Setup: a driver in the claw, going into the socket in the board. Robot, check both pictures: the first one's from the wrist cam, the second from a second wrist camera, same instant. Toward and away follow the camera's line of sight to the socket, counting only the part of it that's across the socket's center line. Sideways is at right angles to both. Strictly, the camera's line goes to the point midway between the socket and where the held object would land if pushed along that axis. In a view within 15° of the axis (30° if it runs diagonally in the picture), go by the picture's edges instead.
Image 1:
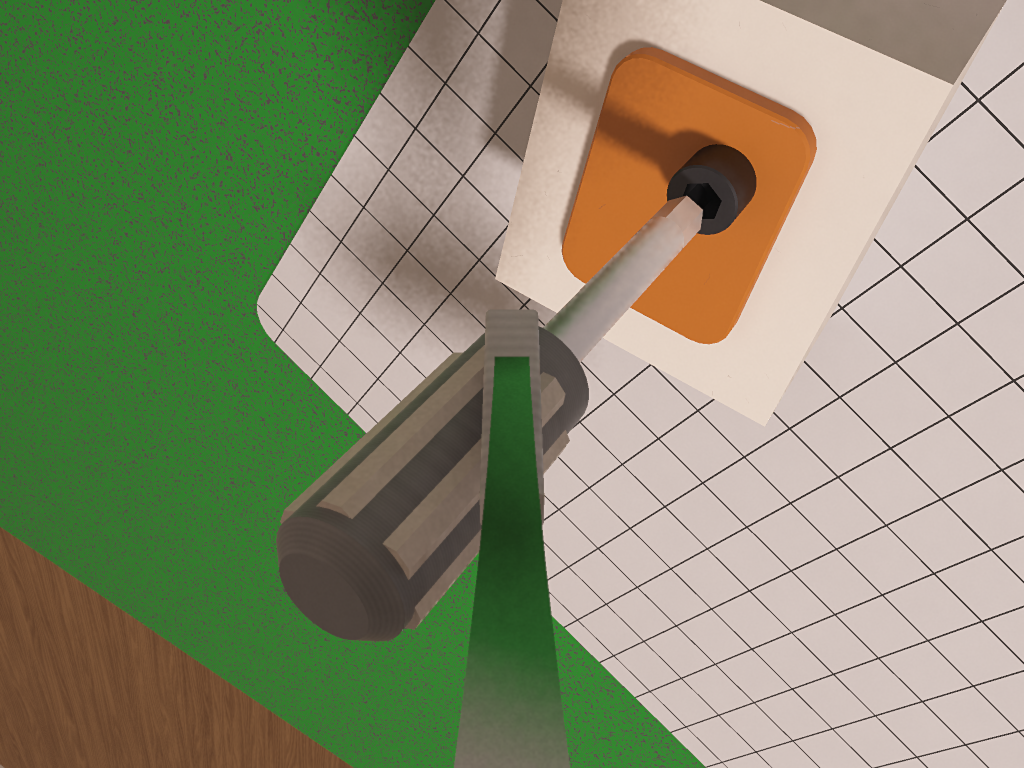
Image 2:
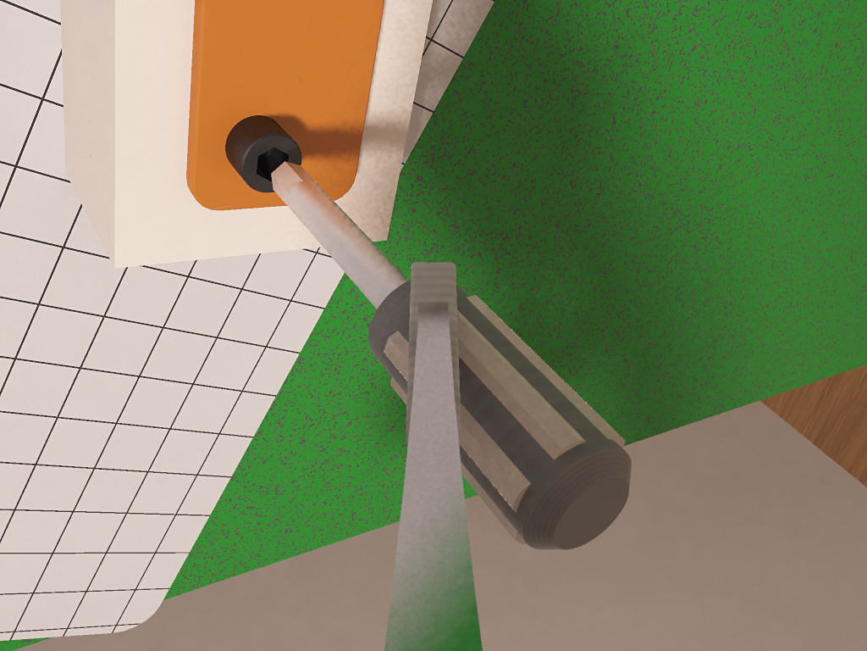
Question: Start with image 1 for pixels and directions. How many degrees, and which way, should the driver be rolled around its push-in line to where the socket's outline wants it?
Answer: 13° clockwise.
